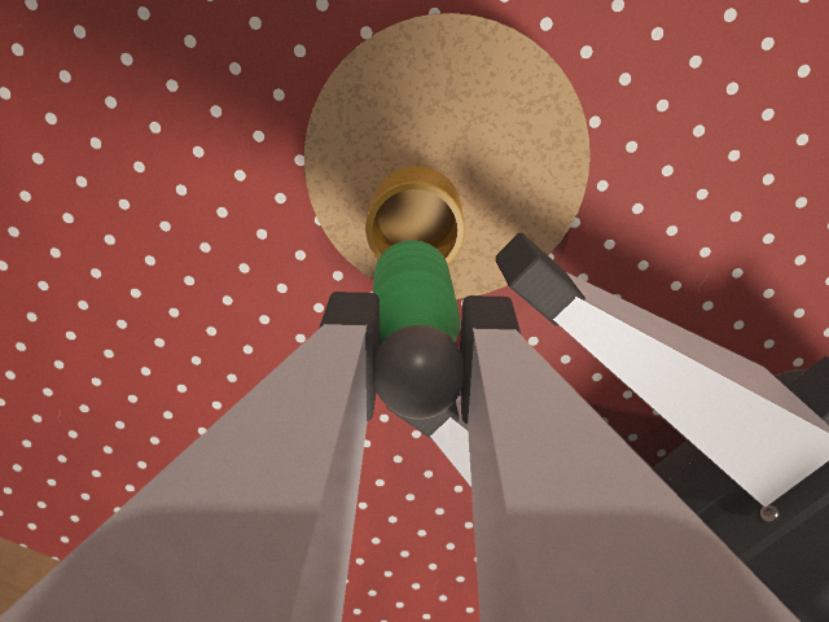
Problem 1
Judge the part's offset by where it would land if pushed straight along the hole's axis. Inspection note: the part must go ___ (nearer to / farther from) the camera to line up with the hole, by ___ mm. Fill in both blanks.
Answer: Nearer to, 5.6 mm

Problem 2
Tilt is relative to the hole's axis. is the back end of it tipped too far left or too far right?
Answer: right

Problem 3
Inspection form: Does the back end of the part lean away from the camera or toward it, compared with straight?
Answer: The back end leans 2° toward the camera.
